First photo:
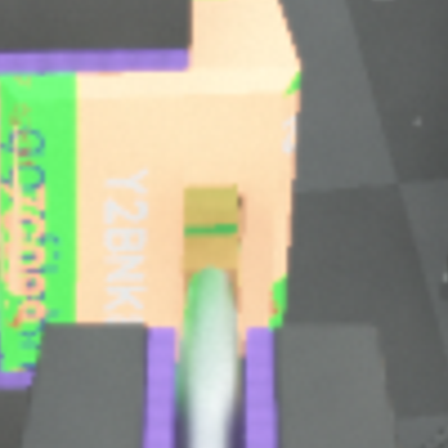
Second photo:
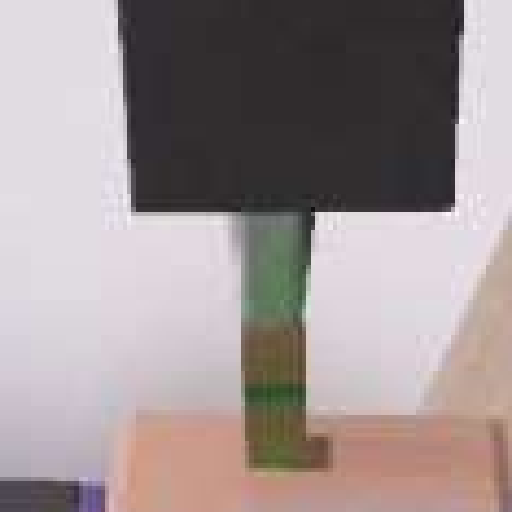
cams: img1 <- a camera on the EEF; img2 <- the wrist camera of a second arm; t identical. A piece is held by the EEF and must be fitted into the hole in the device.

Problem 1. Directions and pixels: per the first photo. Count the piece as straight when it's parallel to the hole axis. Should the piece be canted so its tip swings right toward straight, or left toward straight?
Left
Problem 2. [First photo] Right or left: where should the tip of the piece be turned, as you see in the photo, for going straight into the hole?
left
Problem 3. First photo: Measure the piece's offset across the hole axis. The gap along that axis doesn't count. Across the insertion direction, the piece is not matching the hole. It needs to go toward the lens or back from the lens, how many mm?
Back from the lens, 1.7 mm.
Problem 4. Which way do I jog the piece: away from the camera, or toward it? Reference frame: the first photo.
away
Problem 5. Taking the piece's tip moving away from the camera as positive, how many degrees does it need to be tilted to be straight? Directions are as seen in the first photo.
-3°
